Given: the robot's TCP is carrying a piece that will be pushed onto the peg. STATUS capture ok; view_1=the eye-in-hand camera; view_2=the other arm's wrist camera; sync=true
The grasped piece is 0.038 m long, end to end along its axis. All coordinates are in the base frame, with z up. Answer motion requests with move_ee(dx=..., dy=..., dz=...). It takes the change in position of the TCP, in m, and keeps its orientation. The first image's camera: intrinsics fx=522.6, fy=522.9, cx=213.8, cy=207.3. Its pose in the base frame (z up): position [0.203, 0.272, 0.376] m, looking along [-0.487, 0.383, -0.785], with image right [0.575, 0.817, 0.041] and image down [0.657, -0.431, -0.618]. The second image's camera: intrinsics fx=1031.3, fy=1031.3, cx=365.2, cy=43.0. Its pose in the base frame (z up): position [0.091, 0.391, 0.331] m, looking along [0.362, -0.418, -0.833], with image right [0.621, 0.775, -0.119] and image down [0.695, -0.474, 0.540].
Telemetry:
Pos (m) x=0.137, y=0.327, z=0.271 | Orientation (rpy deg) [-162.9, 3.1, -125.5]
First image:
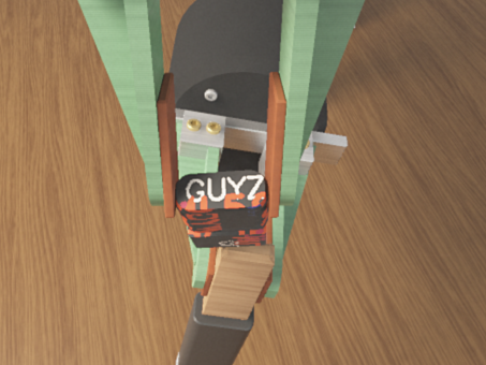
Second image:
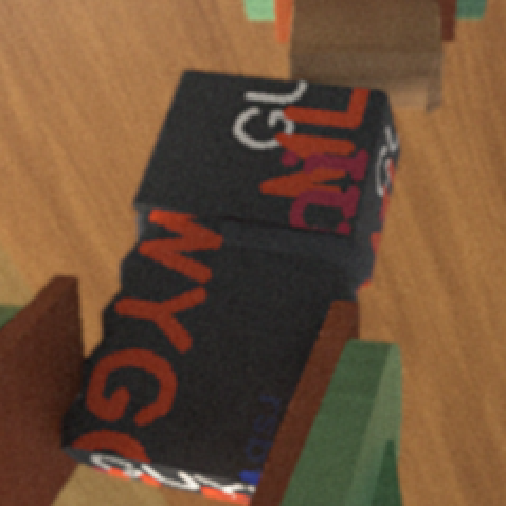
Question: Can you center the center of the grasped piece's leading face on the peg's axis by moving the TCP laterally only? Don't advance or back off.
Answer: move_ee(dx=0.006, dy=0.004, dz=-0.001)
